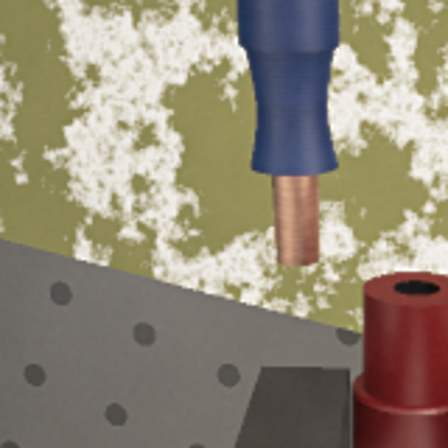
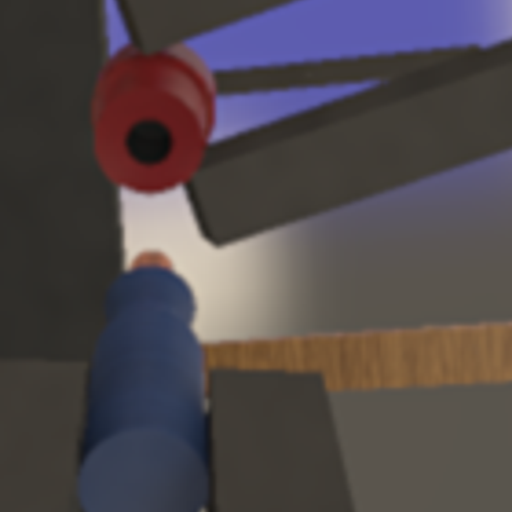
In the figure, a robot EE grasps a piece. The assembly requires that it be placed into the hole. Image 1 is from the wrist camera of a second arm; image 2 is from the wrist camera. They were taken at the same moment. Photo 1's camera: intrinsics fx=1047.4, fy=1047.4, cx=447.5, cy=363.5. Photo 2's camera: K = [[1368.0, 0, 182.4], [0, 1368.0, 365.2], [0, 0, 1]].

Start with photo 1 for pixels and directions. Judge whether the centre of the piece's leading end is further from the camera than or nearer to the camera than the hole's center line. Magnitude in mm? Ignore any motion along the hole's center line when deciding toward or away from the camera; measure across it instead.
6.0 mm further
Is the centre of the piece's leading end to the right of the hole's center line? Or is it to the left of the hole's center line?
Left
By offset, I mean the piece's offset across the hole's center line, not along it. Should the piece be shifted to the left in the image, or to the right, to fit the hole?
It should be shifted to the right.
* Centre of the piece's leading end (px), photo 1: (298, 259)
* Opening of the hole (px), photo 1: (416, 287)
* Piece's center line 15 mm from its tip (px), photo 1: (293, 143)
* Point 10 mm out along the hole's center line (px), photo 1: (418, 210)
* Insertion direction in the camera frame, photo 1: [-0.03, 0.92, 0.39]
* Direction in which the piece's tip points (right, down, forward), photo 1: [-0.02, 0.91, 0.41]
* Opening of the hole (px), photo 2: (149, 142)
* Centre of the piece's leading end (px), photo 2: (152, 270)
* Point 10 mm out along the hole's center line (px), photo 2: (145, 165)
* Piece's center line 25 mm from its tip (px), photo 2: (148, 352)
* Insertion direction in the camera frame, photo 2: [0.02, -0.42, 0.91]
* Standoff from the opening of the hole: 1.7 mm
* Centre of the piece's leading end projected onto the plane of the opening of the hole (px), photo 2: (152, 265)
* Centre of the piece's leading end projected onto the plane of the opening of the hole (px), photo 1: (298, 272)
